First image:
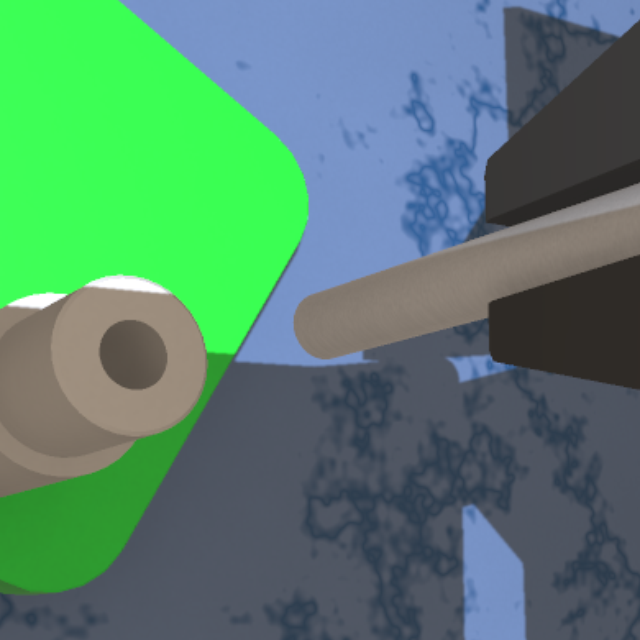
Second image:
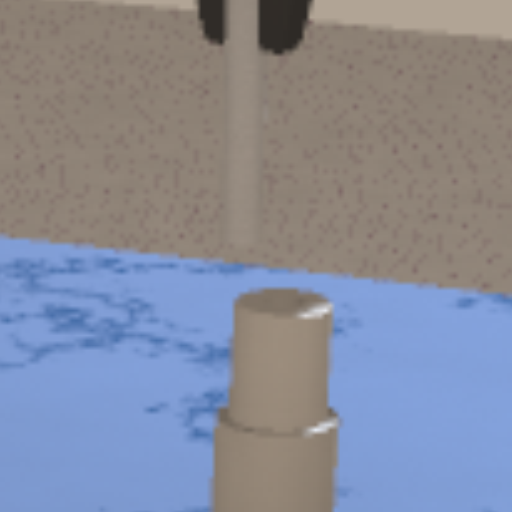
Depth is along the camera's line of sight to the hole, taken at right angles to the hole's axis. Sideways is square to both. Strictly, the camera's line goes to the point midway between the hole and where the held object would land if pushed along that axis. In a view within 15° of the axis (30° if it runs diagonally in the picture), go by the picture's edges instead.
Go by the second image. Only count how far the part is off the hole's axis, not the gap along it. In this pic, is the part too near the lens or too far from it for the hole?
Too near
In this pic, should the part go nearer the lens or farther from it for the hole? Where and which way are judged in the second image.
Farther
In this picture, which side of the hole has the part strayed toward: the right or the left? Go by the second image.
It has strayed toward the left.
